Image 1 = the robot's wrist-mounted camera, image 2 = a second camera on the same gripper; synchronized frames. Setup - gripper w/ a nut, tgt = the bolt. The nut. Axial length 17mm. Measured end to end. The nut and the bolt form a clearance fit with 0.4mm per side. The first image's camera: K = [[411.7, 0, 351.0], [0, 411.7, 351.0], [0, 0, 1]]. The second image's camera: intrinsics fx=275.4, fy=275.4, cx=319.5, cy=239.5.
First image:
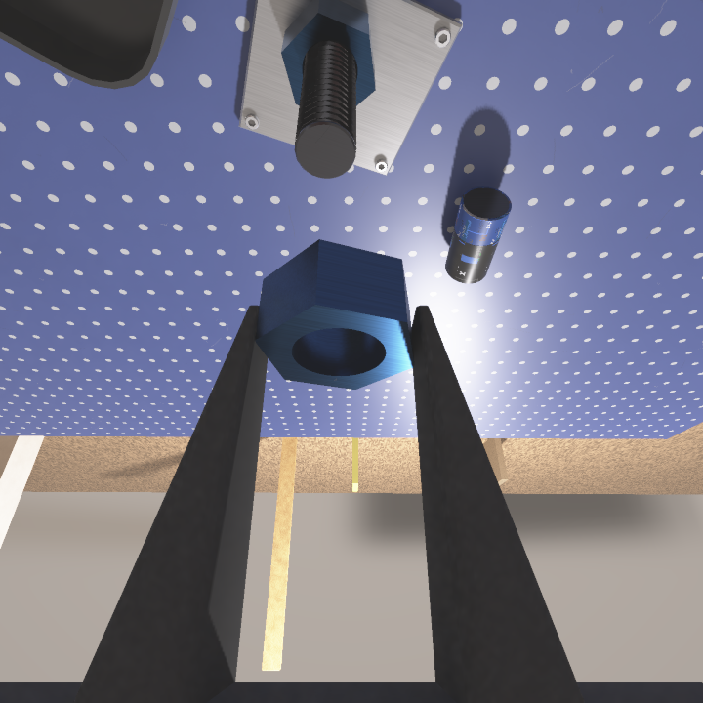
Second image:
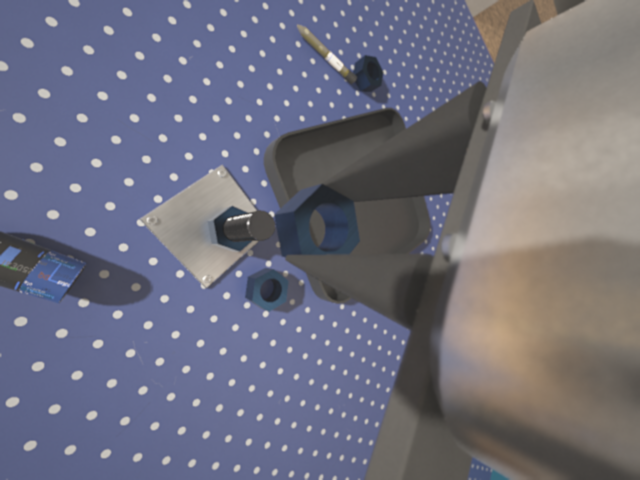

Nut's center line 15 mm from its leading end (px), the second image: [327, 227]
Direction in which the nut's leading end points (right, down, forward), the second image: [-0.59, 0.01, 0.81]
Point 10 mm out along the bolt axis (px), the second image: [269, 224]
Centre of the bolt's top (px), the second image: [262, 225]
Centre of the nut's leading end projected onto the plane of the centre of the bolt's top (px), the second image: [258, 233]
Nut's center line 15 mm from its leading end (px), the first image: [339, 346]
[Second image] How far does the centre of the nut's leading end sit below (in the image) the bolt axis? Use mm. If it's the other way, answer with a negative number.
4.6
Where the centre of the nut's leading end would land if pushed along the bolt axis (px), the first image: [343, 151]
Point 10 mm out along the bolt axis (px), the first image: [324, 173]
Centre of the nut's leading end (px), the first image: [340, 294]
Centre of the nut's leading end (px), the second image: [307, 229]
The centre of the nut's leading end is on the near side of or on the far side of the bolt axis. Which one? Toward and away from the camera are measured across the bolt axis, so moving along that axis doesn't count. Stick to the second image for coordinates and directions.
Near side
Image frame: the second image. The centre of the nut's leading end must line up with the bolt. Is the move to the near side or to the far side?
Far side
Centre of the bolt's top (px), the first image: [325, 153]
